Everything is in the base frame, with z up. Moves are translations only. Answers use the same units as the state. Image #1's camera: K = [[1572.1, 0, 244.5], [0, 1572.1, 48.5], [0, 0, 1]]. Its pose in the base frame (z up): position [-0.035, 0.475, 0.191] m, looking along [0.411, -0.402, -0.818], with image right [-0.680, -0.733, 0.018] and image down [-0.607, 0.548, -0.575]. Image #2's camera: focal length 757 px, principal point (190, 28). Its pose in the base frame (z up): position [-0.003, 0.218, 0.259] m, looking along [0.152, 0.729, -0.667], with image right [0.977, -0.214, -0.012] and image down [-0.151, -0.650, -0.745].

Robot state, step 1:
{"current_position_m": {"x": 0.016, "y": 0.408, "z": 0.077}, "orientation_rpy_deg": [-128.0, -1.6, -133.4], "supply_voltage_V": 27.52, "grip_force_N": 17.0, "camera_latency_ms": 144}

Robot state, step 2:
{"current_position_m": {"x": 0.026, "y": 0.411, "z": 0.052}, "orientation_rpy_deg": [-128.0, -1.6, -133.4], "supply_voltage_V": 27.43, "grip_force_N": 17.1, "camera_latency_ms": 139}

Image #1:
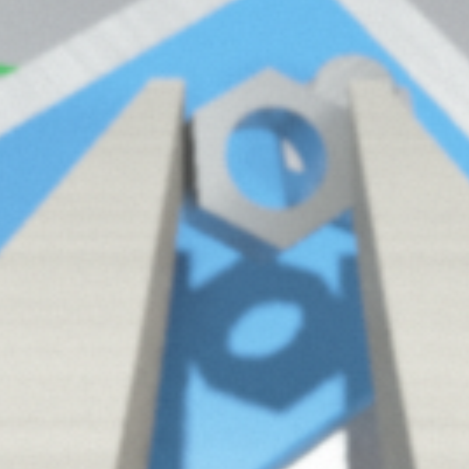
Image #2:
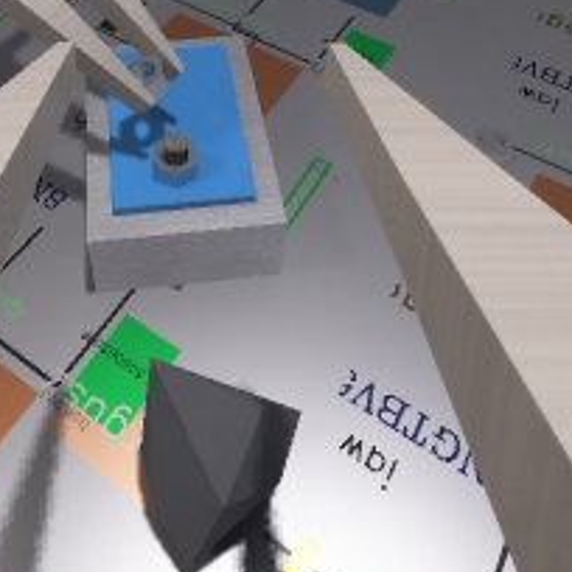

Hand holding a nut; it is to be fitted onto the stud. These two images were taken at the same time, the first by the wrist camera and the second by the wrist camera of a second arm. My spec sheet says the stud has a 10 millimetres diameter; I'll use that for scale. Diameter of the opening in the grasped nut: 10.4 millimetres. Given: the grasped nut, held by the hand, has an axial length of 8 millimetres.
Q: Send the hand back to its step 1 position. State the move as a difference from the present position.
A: {"x": -0.010, "y": -0.003, "z": 0.025}
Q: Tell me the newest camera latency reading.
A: 139 ms
